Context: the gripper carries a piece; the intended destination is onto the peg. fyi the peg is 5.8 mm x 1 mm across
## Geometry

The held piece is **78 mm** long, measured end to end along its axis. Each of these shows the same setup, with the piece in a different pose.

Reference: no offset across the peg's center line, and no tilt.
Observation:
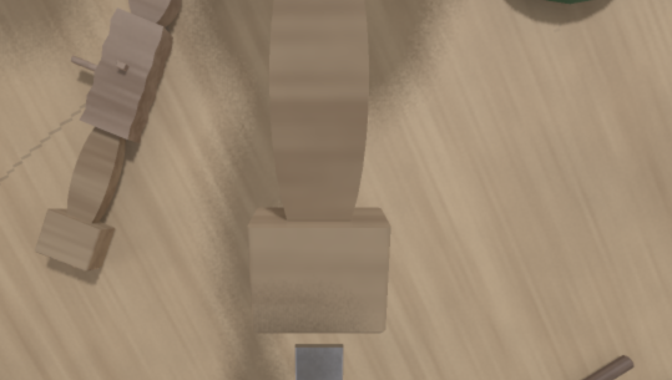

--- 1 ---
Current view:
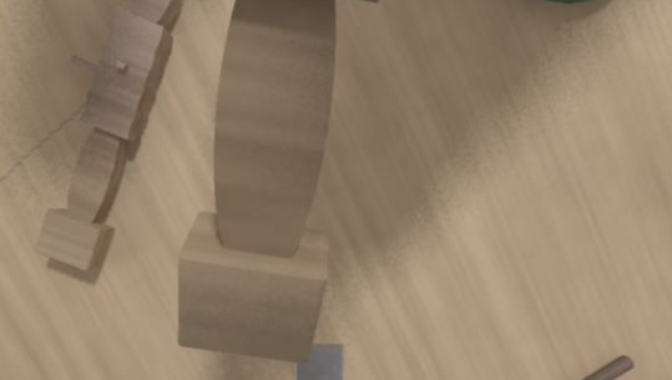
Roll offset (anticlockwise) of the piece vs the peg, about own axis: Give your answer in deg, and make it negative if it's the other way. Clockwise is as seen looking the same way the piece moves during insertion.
0
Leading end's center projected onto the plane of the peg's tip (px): [250, 346]

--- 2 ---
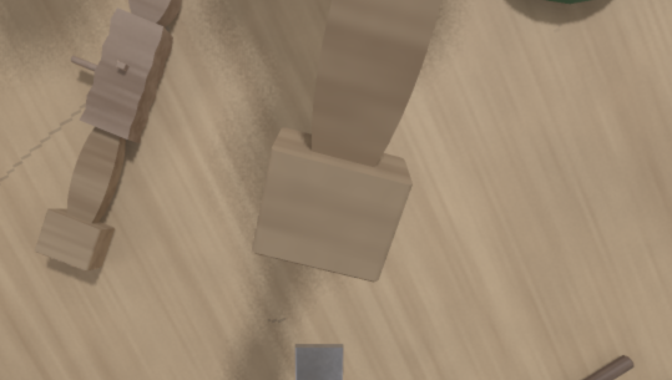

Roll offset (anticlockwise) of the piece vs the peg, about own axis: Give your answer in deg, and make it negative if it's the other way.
-2
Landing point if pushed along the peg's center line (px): [317, 333]

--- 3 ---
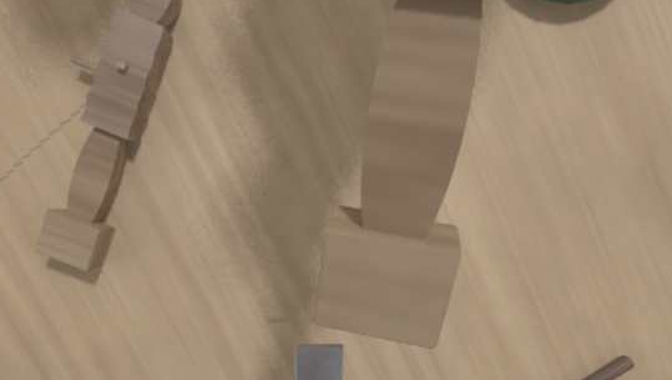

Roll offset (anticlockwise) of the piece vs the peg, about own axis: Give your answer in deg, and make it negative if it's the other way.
-11
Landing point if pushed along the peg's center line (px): [376, 334]

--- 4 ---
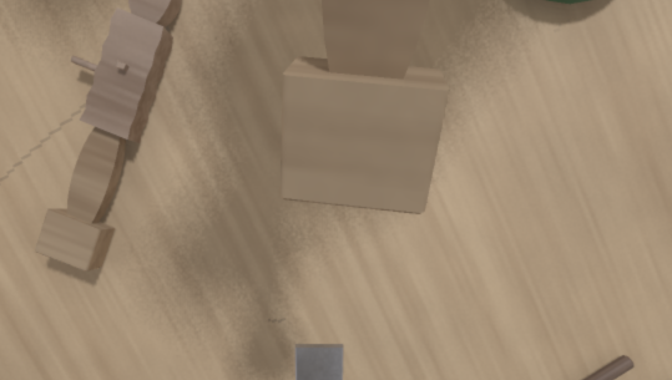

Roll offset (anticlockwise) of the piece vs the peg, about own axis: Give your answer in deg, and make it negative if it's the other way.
-6
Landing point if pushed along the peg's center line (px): [350, 345]

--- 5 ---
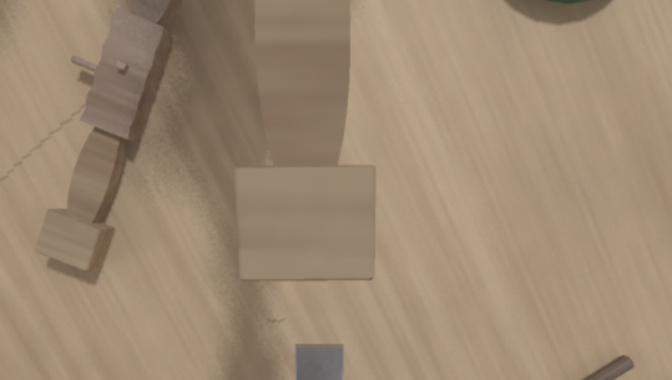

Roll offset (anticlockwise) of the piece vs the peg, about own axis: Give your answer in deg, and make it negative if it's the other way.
-1
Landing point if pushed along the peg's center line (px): [309, 341]
